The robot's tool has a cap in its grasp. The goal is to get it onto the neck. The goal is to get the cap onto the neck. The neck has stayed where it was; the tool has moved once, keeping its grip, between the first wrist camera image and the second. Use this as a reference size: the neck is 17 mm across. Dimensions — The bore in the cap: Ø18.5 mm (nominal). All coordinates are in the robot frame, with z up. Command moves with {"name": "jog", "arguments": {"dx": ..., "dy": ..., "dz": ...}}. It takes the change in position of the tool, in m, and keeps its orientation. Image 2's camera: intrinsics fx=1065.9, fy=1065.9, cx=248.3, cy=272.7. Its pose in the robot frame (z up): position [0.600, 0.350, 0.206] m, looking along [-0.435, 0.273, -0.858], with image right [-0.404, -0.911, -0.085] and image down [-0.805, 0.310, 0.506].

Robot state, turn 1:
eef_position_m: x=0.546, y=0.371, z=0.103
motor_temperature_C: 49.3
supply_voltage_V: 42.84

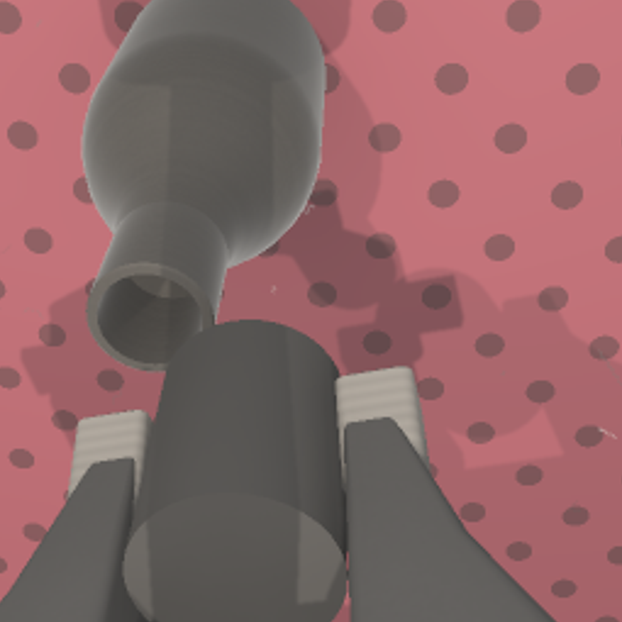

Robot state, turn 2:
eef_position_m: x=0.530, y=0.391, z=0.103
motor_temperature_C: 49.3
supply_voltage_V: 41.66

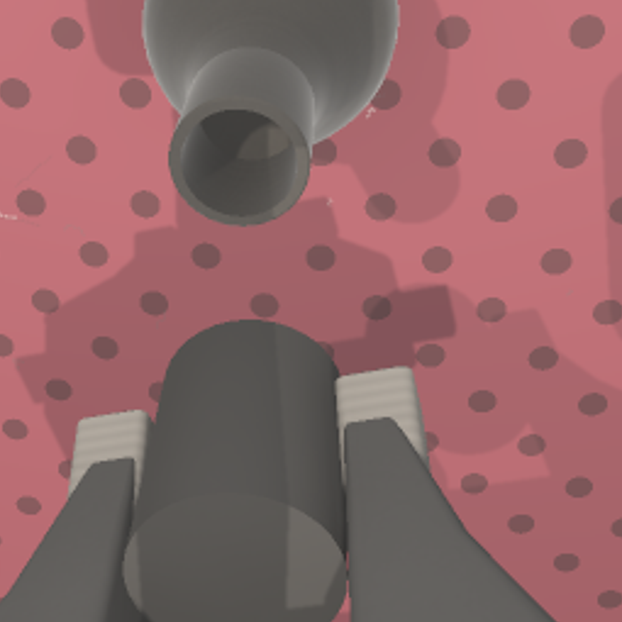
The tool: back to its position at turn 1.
{"name": "jog", "arguments": {"dx": 0.016, "dy": -0.020, "dz": 0.000}}
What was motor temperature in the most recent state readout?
49.3 C
